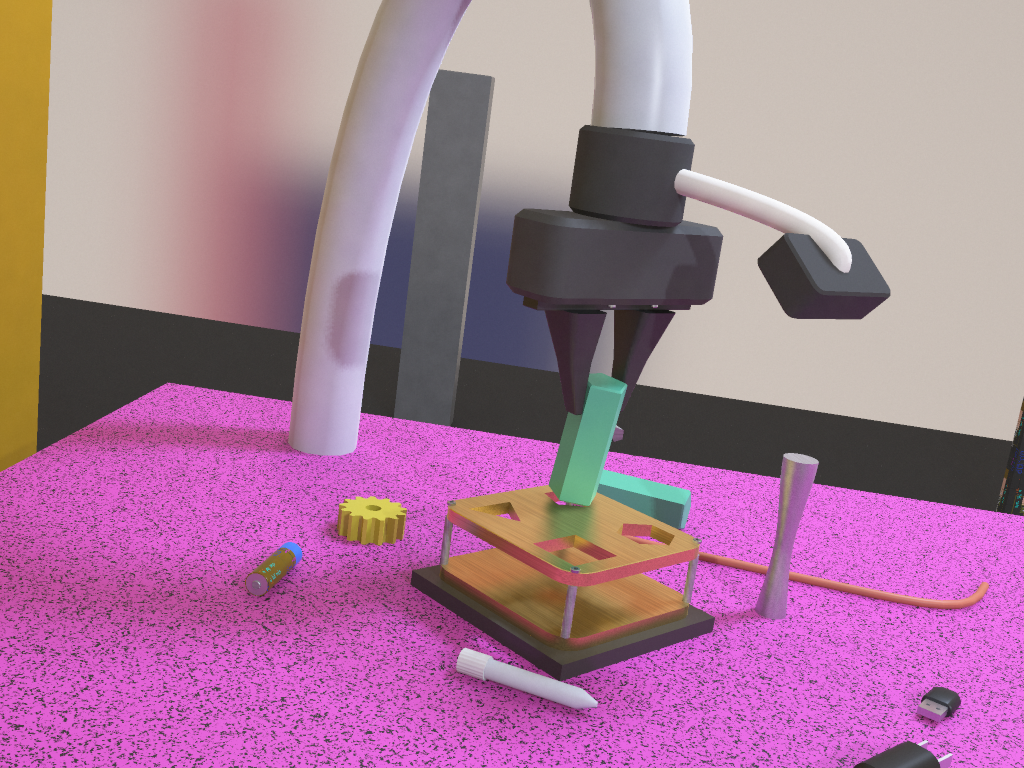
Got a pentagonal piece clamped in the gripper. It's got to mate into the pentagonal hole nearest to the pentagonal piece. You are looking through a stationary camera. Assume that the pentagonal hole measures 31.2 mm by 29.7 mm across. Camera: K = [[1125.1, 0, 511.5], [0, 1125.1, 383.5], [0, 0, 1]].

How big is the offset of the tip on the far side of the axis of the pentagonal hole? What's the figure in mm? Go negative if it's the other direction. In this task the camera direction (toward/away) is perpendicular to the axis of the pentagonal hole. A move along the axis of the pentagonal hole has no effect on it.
-0.8

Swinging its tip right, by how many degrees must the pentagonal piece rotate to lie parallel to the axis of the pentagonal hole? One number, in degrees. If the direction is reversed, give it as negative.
6.5

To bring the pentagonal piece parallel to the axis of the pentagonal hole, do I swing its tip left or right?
right

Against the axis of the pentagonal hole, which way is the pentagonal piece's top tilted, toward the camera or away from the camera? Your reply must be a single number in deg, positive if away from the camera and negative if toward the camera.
-6.0

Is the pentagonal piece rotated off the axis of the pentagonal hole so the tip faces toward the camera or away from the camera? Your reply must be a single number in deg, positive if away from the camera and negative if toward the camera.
6.0

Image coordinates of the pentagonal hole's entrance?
[570, 498]

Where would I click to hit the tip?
[572, 495]

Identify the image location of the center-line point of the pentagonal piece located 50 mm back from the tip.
[592, 421]

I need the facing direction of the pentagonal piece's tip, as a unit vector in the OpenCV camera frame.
[-0.23, 0.91, 0.33]

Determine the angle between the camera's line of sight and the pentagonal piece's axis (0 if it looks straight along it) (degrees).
65.8°

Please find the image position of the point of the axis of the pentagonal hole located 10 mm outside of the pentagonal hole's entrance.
[572, 482]

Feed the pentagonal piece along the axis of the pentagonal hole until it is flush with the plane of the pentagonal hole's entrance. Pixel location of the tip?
[571, 498]

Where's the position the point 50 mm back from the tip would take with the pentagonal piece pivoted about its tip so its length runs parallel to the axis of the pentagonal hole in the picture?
[584, 417]

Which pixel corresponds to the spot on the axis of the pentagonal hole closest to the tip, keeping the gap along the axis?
[570, 494]
